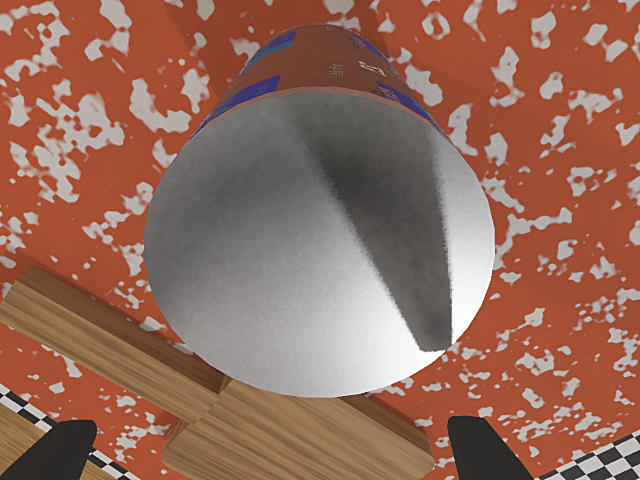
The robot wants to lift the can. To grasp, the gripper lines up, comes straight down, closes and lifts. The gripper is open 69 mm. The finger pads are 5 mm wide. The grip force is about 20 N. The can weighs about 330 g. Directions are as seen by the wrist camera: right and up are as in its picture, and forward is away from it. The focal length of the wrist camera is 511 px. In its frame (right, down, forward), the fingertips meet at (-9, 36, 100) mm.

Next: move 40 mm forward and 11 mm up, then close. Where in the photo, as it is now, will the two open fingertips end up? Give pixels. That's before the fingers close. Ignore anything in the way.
(158, 334) and (410, 331)

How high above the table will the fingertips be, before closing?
93 mm

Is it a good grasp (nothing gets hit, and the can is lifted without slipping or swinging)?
No

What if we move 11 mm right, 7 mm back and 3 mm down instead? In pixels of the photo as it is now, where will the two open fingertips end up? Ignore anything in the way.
(140, 457) and (515, 454)
